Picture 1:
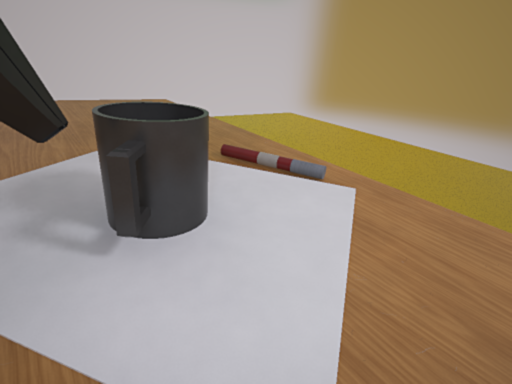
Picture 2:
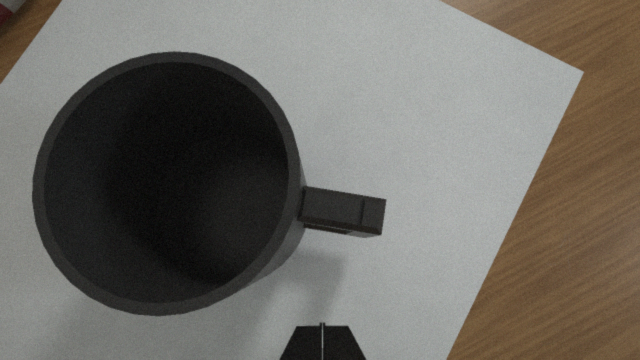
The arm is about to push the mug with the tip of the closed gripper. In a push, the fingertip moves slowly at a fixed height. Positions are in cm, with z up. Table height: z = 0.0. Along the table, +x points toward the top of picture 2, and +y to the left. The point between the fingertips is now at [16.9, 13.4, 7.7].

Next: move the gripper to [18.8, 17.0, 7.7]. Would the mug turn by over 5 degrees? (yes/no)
yes

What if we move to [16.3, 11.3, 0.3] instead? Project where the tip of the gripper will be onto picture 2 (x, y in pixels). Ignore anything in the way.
[365, 314]
